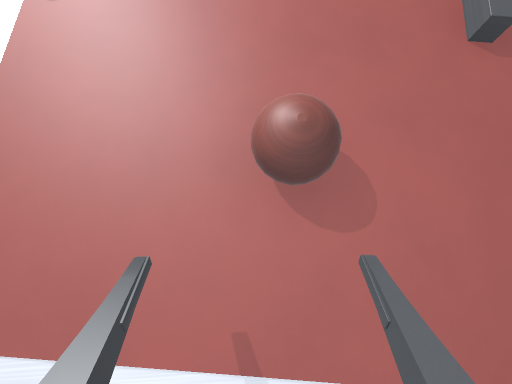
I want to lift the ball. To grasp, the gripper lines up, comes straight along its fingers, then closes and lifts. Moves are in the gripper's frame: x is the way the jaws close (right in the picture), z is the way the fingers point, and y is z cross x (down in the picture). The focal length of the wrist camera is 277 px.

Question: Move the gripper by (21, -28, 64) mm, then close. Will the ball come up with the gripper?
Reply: Yes

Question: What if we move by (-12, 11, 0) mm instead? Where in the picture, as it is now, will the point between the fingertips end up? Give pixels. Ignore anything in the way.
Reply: (229, 275)

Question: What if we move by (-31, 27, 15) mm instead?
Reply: (198, 271)

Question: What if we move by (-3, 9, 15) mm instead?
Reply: (248, 248)

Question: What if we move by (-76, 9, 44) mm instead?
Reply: (125, 212)

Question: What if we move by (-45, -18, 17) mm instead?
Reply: (156, 204)

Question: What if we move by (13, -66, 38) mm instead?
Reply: (285, 81)

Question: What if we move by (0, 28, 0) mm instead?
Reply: (255, 296)

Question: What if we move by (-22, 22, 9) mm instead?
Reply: (211, 275)
